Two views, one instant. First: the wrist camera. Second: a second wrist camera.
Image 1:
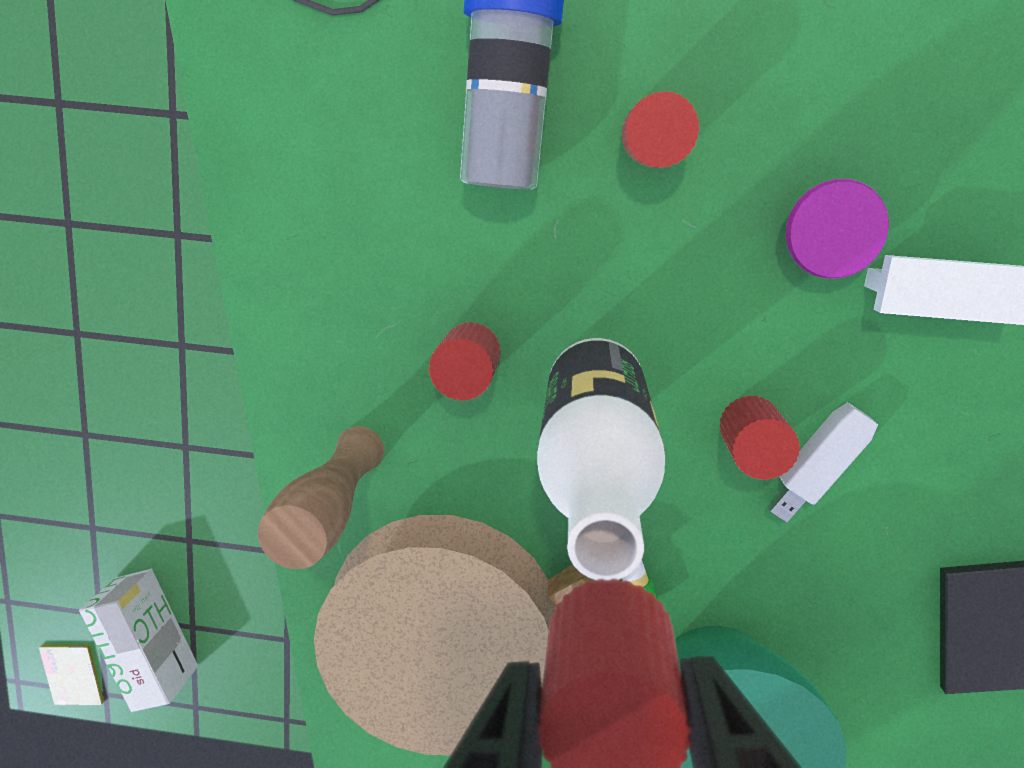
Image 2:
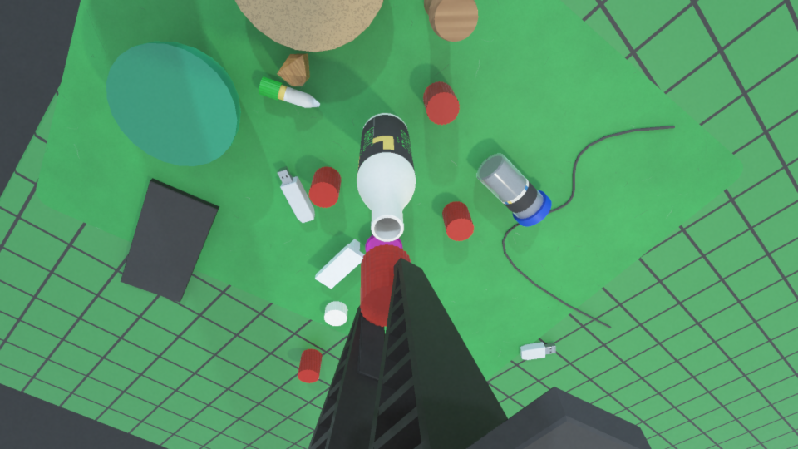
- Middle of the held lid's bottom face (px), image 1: (610, 633)
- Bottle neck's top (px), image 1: (605, 548)
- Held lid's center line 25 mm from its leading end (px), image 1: (612, 726)
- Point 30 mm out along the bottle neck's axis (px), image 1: (610, 627)
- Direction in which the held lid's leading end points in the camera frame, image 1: [0.11, -0.26, 0.96]
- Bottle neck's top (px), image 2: (387, 228)
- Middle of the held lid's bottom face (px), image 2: (385, 264)
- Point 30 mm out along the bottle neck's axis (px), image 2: (388, 265)
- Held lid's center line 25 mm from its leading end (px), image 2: (388, 303)
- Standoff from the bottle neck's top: 30.1 mm
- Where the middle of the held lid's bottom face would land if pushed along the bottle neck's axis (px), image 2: (385, 227)
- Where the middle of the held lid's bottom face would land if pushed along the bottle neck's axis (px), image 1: (605, 553)
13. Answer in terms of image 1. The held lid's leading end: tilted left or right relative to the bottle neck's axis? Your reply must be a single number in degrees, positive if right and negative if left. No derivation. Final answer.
+1
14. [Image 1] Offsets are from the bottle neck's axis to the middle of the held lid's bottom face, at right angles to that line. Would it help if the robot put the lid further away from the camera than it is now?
No
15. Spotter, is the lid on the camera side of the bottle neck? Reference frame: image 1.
No
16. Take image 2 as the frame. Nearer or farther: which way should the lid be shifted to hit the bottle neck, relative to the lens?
Farther
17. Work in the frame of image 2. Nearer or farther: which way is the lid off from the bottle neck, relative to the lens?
Nearer
